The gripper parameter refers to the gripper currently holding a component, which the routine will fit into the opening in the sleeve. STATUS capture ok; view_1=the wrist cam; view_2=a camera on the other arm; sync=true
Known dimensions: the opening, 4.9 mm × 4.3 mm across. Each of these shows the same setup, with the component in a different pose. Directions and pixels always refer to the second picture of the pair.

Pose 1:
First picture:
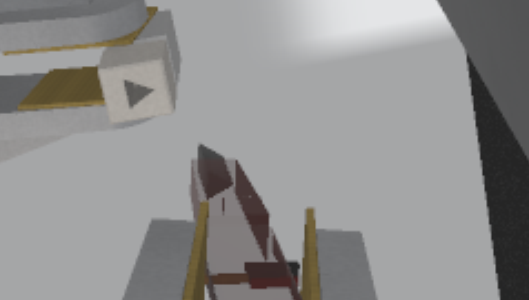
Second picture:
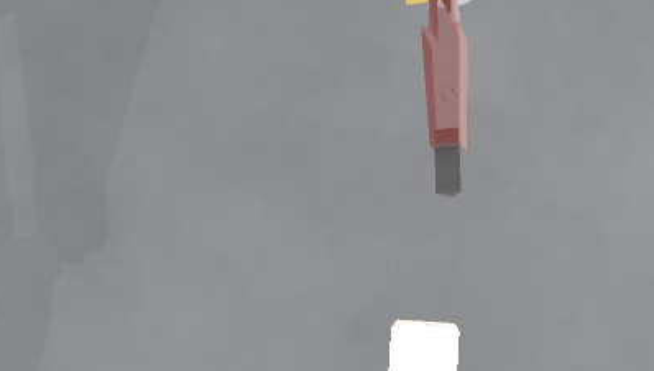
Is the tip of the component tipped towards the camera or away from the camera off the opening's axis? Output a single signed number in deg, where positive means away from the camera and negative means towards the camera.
-10
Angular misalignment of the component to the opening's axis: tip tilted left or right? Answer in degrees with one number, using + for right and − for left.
+5
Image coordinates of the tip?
(449, 194)
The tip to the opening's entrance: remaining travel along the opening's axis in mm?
19.6 mm

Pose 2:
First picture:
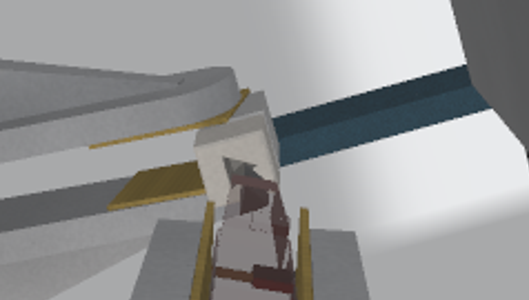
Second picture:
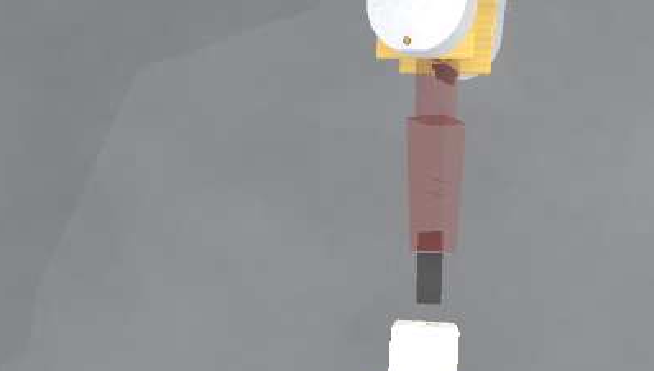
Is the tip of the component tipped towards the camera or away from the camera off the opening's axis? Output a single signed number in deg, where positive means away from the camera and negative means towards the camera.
-2
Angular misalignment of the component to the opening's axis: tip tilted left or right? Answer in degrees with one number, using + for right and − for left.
+2
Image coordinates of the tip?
(432, 304)
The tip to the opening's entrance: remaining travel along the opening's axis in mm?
2.8 mm
